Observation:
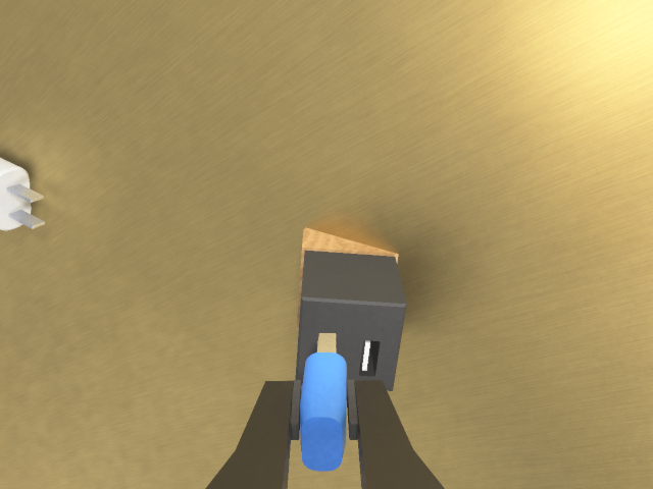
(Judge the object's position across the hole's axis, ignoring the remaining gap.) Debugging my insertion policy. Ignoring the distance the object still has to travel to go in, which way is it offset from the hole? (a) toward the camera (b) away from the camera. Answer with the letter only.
a
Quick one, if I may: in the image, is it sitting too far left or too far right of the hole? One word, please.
left
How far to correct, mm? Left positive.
-11 mm
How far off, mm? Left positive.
11 mm
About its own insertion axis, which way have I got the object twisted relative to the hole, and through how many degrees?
Counterclockwise, through 4.6 degrees.
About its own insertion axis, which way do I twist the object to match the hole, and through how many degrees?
Clockwise, through 4.6 degrees.
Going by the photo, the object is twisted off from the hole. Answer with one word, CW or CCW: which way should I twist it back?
CW
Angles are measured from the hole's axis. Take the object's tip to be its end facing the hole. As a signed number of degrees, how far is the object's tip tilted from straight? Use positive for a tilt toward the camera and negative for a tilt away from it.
-4.3°
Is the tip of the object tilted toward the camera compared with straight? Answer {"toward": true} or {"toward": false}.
{"toward": false}
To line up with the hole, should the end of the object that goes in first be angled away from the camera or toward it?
toward
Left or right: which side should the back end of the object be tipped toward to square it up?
Right
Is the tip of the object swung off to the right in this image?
Yes.
